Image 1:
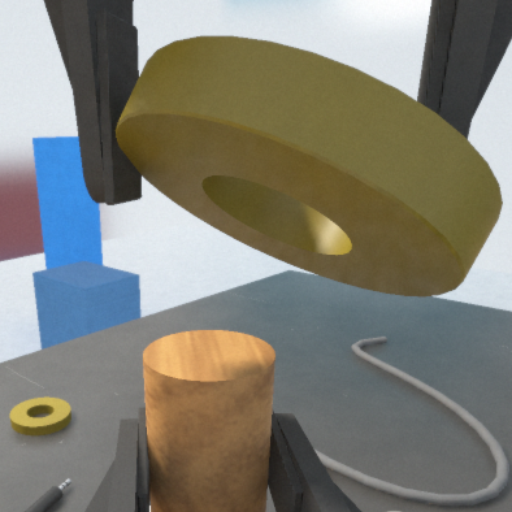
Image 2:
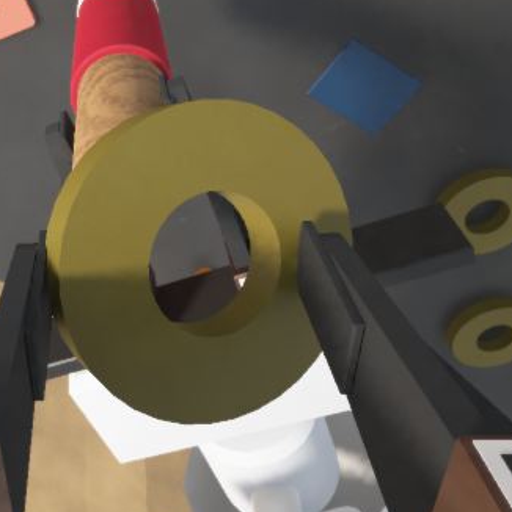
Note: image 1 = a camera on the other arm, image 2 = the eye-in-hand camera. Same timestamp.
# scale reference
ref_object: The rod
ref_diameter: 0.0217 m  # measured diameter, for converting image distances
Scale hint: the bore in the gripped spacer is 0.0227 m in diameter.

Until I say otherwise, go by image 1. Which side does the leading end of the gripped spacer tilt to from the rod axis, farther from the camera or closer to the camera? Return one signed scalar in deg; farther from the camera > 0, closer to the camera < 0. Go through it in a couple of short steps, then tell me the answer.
If it were straight, the gripped spacer would be seen about 81° from end-on
It's seen about 105° from end-on
Its tail end leans 105 - 81 = 24° farther from the camera, so its leading end points closer to the camera
So: -24
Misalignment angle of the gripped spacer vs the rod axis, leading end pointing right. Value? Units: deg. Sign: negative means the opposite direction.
-26
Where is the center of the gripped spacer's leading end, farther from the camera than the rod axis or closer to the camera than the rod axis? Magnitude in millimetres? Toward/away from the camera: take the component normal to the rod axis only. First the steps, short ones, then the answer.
Image 1: leading end at [274, 217], rod at [207, 352]
Image 2: leading end at [190, 255], rod at [127, 182]
Let g be the gap along the axis, d the offset away from image 1's camera, and s the offset to the right in image 1
s ≈ 9.3 mm
In image 1 it looks 19.0 mm out along the axis: 0.92 g + 0.39 d - 0.02 s = 19.0
In image 2 it looks 12.8 mm out along the axis: 0.54 g - 0.83 d - 0.13 s = 12.8
Solving: g = 22.0 mm, d = -2.6 mm
So: closer, 2.6 mm
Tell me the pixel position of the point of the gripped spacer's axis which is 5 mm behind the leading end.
[291, 184]
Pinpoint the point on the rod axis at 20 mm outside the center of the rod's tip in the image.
[208, 230]
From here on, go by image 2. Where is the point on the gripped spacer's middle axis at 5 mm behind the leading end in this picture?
[205, 260]
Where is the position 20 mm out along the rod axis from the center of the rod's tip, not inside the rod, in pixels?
[131, 245]
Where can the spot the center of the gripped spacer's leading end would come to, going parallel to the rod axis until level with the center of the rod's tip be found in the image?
[177, 184]
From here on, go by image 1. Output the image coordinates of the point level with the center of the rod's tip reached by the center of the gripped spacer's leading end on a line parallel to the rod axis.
[266, 360]
